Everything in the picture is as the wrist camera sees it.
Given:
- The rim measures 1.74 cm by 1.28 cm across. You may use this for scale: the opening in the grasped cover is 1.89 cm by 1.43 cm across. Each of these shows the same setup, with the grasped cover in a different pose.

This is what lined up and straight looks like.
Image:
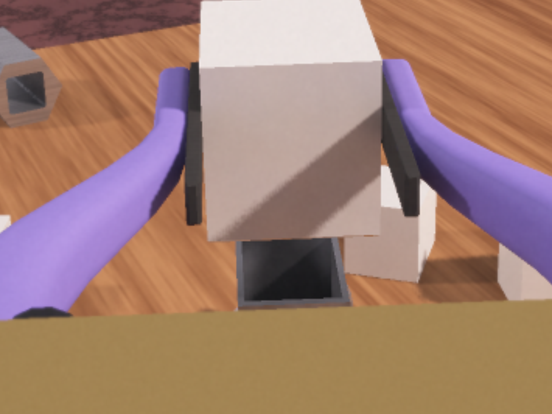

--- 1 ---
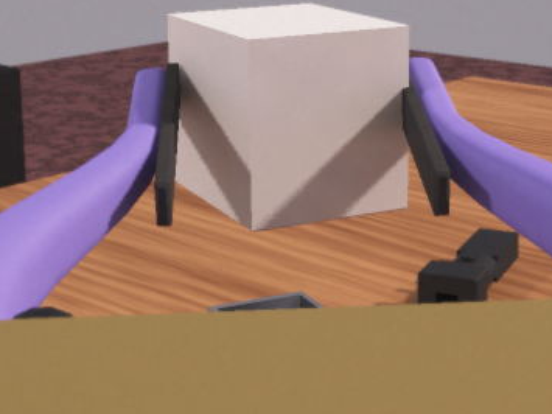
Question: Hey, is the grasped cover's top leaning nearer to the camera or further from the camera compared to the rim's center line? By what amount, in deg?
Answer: 0°
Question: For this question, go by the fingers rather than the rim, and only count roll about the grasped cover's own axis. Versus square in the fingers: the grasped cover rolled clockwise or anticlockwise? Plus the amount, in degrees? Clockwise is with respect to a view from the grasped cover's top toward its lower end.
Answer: 23° anticlockwise
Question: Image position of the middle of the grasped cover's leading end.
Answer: [284, 195]
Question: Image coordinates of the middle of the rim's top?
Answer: [285, 322]
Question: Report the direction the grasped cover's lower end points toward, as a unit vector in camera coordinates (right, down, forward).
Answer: [0.02, 0.98, 0.21]

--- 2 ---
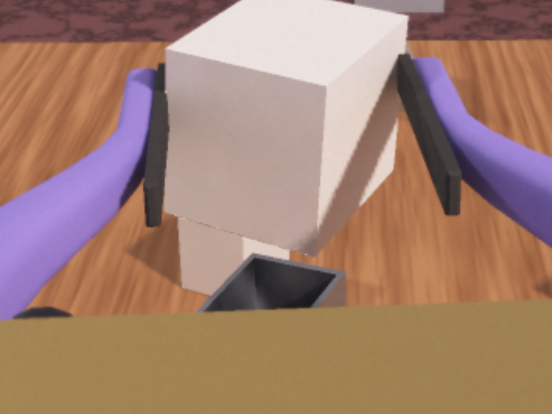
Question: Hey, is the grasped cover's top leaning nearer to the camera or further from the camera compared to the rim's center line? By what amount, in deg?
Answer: 3° nearer
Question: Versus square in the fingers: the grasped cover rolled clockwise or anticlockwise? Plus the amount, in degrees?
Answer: 29° clockwise
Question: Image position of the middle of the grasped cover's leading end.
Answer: [282, 192]
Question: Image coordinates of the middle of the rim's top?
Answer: [269, 294]
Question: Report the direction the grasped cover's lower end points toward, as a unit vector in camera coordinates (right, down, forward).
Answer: [-0.03, 0.90, 0.43]
